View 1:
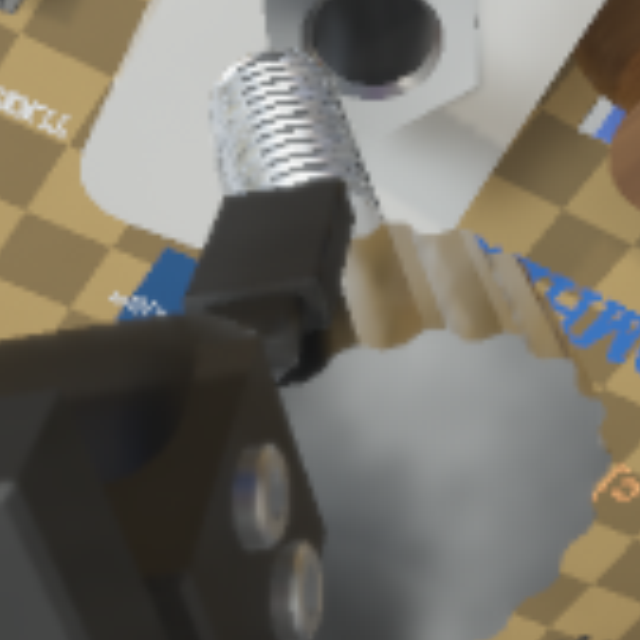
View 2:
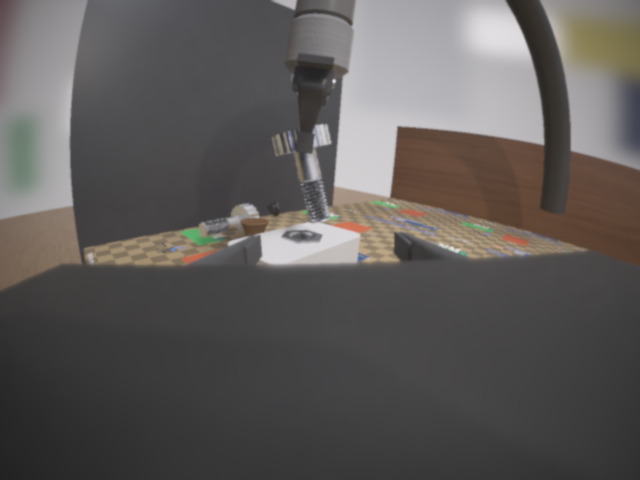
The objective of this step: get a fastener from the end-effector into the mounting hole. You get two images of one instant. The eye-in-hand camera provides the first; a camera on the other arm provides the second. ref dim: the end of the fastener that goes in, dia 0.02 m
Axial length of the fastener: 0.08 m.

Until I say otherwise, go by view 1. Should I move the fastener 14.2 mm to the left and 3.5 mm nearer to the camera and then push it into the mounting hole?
No. That move goes the wrong way. Tilt the fastener's tail end 16 degrees to the left and 5 degrees further from the camera, pivoting on its tip. Move the fastener 14.2 mm to the right and 3.5 mm nearer to the camera. Then push it straight in.

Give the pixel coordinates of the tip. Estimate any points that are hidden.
(271, 101)

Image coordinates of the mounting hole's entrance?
(372, 40)

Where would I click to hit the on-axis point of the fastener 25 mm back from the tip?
(298, 197)

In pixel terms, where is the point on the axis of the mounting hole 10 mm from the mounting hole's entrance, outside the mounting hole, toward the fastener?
(368, 75)

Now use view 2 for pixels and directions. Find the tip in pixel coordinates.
(319, 220)

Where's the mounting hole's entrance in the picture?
(302, 235)

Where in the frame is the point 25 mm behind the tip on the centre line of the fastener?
(313, 192)

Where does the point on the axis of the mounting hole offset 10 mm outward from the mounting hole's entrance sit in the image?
(303, 224)

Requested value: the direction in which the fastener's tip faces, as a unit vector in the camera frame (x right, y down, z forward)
[0.21, 0.93, 0.29]

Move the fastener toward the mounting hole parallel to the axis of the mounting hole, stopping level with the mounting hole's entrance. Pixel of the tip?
(318, 237)

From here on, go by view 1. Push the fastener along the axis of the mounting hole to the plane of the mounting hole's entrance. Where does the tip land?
(284, 45)
